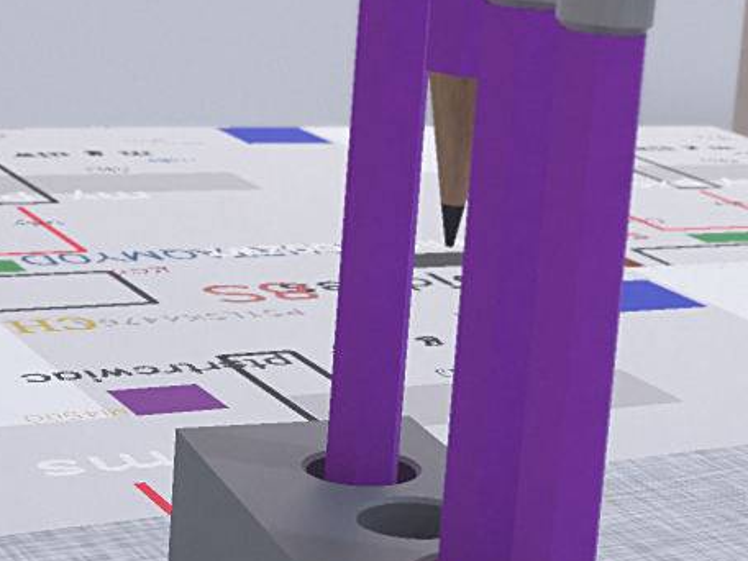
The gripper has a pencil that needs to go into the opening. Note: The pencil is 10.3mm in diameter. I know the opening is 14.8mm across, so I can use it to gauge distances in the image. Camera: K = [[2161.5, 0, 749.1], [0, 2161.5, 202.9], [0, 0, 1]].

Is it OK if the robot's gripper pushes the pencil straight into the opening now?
Yes. It's lined up and straight, so slide it straight in.
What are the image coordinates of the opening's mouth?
[415, 517]
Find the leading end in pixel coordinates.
[449, 246]
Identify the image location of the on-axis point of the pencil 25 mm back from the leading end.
[466, 46]
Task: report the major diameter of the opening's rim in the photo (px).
118 px
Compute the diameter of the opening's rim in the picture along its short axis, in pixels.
39 px
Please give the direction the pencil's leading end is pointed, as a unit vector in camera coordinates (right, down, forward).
[-0.11, 0.98, 0.18]
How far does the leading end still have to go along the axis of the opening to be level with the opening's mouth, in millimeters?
35.3 mm
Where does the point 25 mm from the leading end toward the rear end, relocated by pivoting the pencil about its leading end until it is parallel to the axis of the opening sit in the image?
[465, 46]
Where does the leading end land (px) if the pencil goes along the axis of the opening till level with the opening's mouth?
[427, 516]
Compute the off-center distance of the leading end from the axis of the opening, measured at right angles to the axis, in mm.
1.5 mm
